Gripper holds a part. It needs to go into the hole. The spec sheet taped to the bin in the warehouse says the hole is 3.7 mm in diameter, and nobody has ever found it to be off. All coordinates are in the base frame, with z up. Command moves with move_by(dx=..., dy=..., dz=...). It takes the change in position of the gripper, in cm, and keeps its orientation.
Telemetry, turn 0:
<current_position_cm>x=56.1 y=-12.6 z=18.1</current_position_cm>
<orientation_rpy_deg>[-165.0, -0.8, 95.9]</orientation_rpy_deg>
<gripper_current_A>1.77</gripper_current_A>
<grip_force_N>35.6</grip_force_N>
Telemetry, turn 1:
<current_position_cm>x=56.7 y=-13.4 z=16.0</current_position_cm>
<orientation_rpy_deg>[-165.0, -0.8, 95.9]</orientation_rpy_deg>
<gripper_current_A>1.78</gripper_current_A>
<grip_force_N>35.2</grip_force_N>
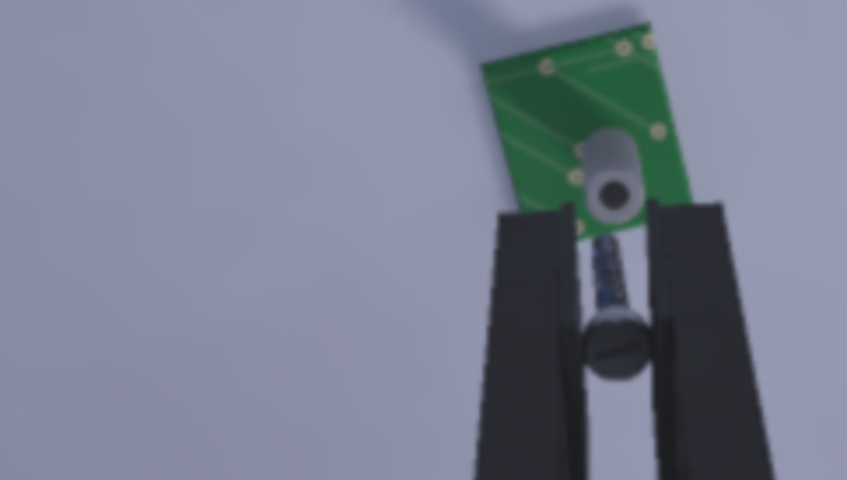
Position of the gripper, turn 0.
x=56.1 y=-12.6 z=18.1
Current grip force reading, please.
35.2 N
